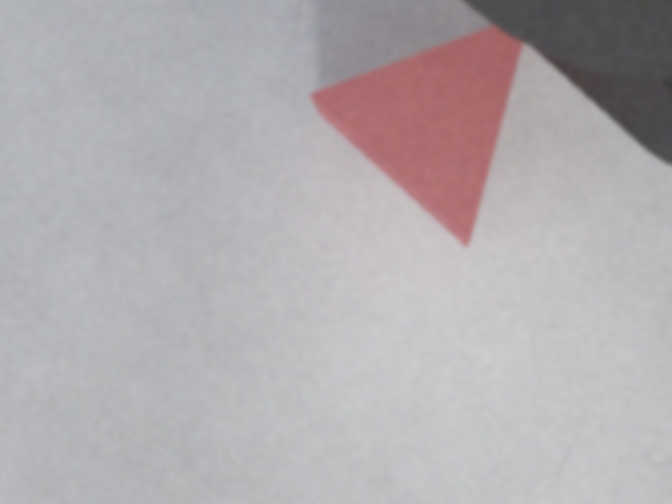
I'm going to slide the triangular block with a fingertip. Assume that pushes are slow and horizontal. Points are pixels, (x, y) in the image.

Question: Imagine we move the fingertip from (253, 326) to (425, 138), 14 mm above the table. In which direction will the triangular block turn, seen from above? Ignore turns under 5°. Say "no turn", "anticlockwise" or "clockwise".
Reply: no turn
